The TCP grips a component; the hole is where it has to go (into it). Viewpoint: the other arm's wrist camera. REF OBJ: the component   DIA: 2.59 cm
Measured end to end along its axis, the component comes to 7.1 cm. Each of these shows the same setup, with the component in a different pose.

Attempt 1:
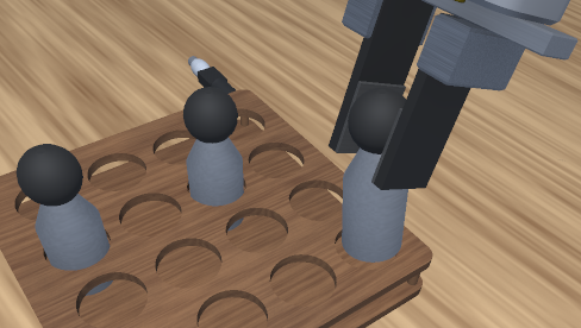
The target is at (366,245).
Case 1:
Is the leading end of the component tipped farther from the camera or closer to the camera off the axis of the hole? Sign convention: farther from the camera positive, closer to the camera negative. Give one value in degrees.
-3.7

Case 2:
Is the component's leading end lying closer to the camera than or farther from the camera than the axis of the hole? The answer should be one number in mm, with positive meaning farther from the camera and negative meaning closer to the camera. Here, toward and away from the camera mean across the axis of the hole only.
-2

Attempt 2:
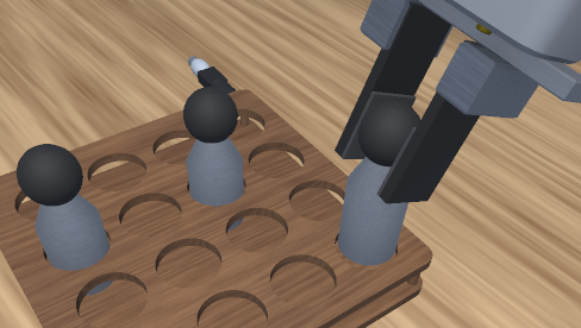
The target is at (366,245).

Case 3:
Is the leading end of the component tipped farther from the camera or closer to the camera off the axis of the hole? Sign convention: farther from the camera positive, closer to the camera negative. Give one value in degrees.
0.0

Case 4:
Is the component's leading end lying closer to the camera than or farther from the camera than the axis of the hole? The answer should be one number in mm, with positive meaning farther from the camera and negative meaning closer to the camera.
0

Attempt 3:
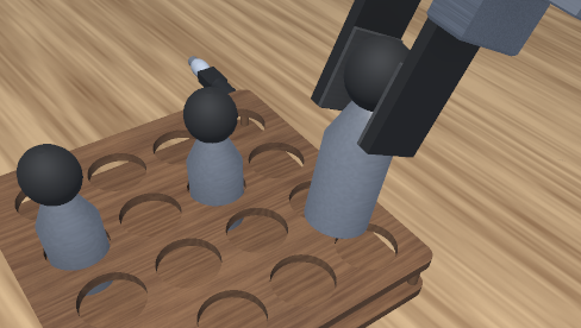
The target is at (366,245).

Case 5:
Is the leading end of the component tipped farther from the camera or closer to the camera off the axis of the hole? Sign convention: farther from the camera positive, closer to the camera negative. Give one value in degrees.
-8.6

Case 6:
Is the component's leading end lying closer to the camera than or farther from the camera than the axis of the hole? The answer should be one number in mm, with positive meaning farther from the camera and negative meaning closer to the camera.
-14

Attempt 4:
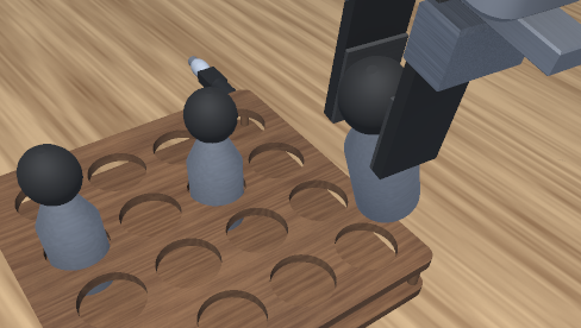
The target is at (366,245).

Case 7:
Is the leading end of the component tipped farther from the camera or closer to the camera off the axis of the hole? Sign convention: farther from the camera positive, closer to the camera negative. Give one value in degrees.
19.2

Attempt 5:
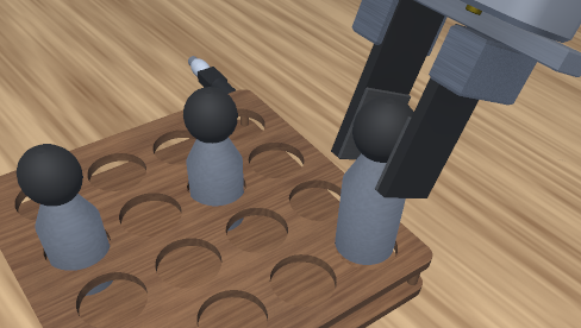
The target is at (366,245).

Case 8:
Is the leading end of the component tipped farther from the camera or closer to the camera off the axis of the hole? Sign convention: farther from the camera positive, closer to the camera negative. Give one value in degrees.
-1.1

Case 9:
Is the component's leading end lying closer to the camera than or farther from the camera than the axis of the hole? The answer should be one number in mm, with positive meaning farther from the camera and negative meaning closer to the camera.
-2
